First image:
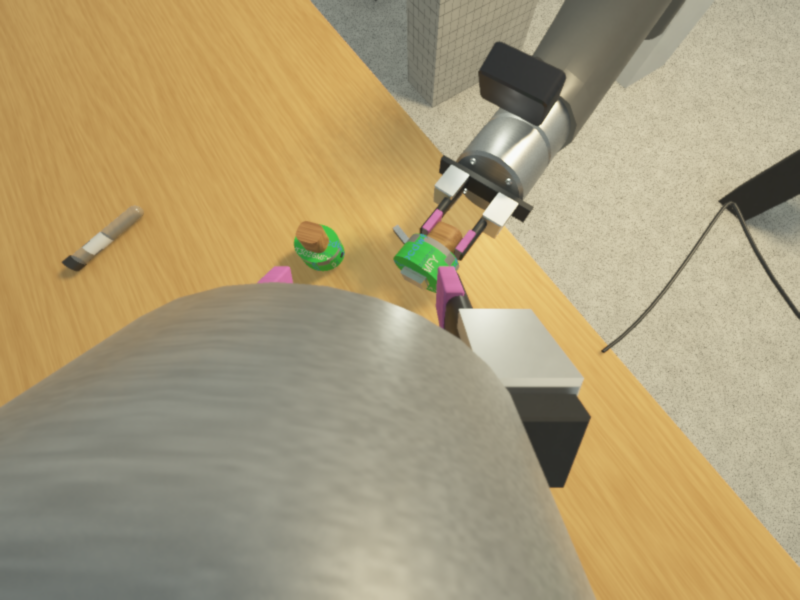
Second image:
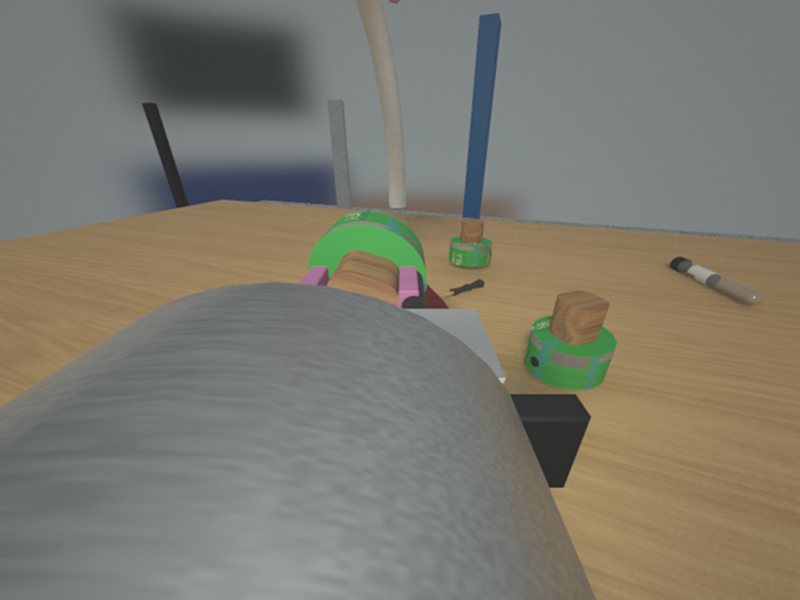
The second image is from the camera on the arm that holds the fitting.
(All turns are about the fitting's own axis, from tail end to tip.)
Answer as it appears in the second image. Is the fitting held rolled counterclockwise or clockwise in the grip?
Clockwise
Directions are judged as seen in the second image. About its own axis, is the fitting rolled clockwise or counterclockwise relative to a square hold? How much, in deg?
Clockwise, 19°
